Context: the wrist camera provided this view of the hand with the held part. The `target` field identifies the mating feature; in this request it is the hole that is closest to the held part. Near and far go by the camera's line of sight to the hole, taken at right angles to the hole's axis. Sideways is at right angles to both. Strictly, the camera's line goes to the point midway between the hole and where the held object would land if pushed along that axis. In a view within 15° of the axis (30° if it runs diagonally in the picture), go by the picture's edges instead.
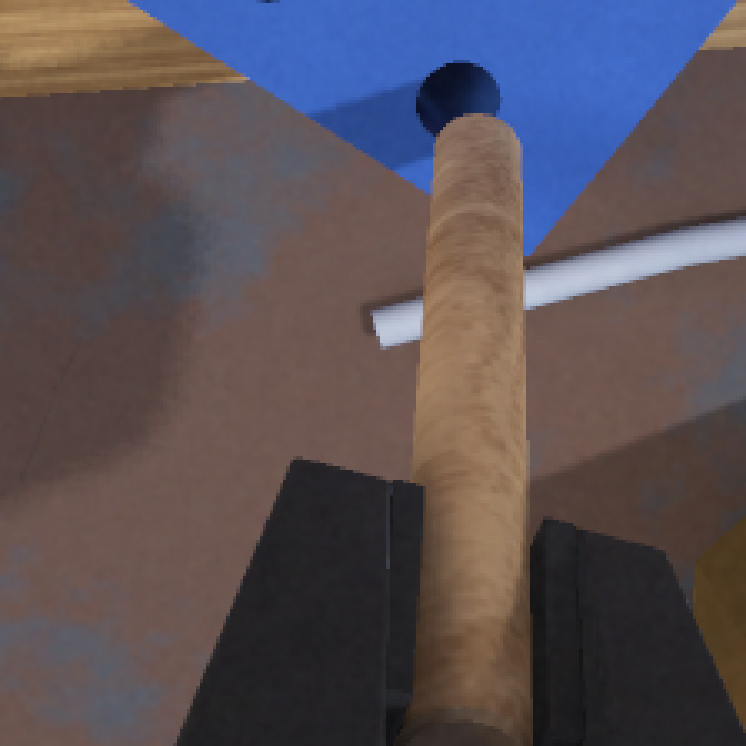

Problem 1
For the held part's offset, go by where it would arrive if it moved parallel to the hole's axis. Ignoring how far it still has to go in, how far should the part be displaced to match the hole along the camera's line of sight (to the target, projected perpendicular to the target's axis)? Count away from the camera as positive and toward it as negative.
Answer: -0.6 mm
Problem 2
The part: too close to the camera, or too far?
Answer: Too far
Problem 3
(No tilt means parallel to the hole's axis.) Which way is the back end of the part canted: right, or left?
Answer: It's canted left.
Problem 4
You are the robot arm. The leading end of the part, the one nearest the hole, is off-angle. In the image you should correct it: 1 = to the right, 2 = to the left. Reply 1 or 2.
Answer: 2
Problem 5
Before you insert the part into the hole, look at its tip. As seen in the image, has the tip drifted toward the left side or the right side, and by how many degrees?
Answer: The right side, 14 degrees
